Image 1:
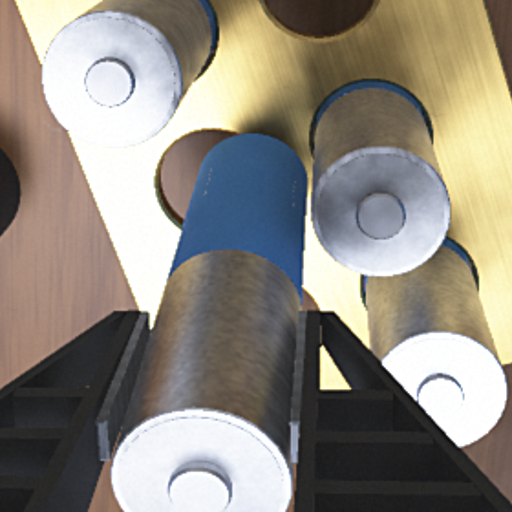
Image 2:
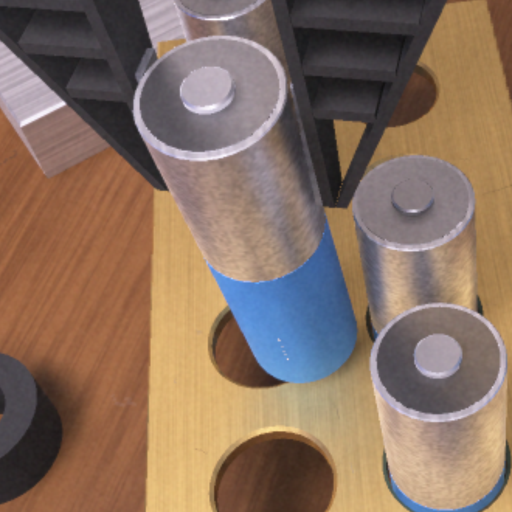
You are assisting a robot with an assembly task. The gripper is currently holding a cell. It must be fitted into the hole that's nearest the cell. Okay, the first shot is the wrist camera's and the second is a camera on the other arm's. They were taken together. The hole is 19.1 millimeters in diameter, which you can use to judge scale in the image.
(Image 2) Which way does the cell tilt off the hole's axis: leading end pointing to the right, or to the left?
right
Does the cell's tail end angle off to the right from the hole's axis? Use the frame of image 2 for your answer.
no
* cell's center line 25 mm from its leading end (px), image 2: [276, 262]
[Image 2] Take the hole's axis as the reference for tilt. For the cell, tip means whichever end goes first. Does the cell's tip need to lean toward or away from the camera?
It needs to lean toward the camera.
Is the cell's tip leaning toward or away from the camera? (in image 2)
It's leaning away from the camera.
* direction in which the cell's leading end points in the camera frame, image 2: [0.09, 0.48, 0.88]
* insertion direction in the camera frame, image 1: [0.06, -0.24, 0.97]
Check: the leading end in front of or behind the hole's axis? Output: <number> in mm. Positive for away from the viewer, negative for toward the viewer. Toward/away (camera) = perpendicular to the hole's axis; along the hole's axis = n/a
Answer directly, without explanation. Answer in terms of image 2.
-2.5
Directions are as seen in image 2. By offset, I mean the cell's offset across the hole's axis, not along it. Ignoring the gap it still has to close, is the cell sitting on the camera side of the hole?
Yes
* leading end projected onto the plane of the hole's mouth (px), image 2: [305, 337]
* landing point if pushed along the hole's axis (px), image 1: [253, 180]
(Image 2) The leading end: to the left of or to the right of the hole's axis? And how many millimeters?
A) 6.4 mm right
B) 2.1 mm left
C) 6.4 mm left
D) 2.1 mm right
A
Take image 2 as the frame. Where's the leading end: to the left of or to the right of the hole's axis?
right
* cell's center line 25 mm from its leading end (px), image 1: [238, 265]
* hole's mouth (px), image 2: [266, 337]
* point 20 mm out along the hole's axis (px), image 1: [196, 234]
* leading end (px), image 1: [253, 182]
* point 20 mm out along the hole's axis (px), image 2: [243, 269]
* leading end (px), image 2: [304, 334]
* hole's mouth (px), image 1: [213, 185]
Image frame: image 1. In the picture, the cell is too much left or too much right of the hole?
Too much right
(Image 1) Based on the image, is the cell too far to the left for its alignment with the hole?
No
